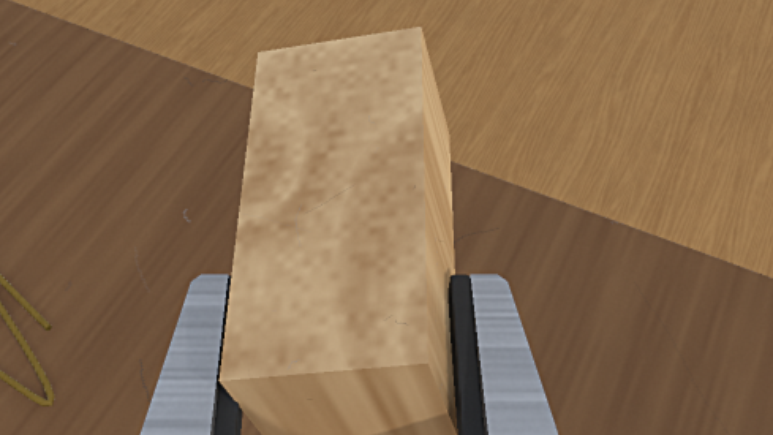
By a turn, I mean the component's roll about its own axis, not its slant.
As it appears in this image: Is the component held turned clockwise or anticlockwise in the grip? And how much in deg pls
anticlockwise, 14°
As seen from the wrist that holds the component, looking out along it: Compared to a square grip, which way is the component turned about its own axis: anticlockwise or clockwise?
anticlockwise
